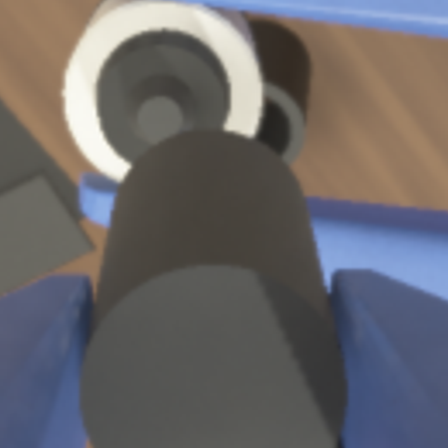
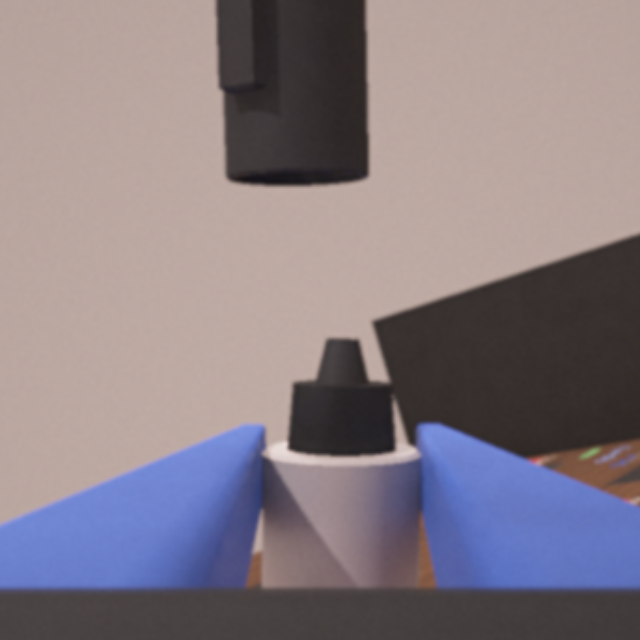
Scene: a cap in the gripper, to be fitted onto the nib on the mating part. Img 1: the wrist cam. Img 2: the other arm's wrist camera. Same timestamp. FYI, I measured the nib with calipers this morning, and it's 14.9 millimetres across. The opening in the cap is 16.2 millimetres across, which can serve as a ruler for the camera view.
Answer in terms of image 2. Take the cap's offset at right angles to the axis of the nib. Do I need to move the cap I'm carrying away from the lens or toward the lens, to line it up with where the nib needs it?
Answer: I need to move it away from the lens.
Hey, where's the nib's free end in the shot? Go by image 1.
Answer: (160, 118)
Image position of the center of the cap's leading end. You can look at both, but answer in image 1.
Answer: (209, 225)
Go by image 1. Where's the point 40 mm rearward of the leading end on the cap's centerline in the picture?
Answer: (212, 361)
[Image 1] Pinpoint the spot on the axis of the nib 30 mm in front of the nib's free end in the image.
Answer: (152, 173)
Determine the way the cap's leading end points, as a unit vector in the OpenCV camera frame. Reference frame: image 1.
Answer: [0.00, -0.25, 0.97]
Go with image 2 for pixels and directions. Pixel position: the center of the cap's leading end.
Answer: (297, 179)
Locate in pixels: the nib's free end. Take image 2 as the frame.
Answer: (342, 338)
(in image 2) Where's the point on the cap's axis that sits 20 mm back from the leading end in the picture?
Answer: (293, 16)
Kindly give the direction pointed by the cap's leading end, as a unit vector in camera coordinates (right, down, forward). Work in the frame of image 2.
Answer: [0.02, 0.99, 0.10]
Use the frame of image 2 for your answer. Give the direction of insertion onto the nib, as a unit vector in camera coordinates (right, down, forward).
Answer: [-0.01, 1.00, 0.09]
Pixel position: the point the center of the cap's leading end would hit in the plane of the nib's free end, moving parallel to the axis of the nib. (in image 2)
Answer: (297, 339)
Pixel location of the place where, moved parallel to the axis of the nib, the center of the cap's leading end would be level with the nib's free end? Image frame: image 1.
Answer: (209, 183)
